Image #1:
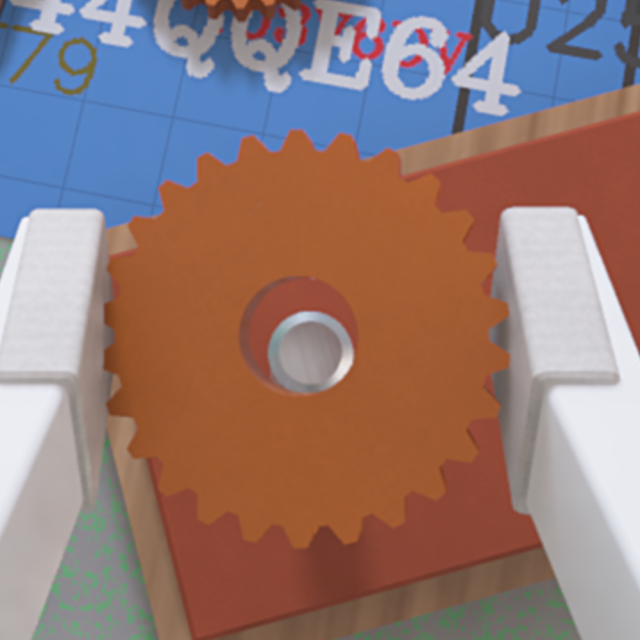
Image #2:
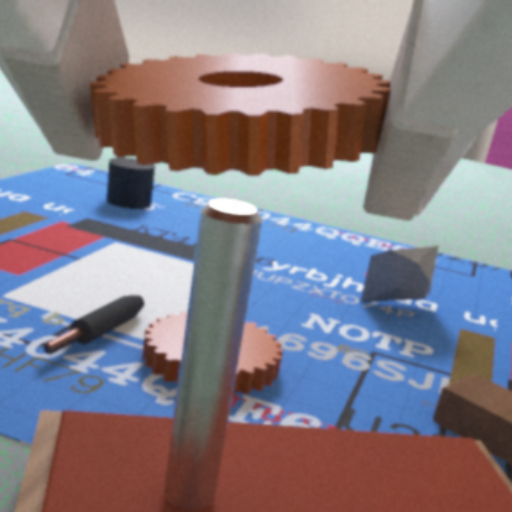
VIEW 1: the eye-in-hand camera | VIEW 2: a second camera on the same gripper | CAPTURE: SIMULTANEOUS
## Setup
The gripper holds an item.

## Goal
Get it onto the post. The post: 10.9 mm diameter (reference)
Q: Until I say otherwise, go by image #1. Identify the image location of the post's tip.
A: (310, 352)
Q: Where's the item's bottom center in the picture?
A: (306, 335)
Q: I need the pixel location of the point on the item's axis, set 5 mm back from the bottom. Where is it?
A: (301, 335)
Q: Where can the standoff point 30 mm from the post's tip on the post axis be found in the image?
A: (315, 322)
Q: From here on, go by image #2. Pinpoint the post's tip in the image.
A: (232, 206)
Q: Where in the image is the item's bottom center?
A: (240, 130)
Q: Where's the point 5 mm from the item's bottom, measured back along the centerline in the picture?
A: (240, 99)
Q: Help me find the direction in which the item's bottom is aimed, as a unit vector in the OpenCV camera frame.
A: [-0.01, 0.85, 0.53]
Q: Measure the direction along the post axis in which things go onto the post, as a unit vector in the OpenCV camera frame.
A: [-0.15, 0.89, 0.43]
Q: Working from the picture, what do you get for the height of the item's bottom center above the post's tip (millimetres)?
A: 13 mm
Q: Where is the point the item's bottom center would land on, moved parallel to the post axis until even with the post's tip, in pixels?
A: (229, 204)
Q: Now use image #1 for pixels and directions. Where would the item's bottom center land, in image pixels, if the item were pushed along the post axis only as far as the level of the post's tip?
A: (304, 346)
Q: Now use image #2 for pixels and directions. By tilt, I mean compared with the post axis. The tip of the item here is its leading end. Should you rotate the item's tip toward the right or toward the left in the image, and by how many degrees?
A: Toward the left, 8°
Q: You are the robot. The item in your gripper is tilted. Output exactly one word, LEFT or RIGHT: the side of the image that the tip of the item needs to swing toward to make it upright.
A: LEFT
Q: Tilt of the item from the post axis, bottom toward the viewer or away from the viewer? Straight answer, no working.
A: Away
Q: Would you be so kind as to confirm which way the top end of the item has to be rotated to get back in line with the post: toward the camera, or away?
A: Away
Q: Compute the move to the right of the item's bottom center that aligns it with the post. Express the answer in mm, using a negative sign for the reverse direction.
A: 1
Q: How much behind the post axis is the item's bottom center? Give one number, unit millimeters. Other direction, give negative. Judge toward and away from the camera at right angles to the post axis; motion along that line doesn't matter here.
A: 1
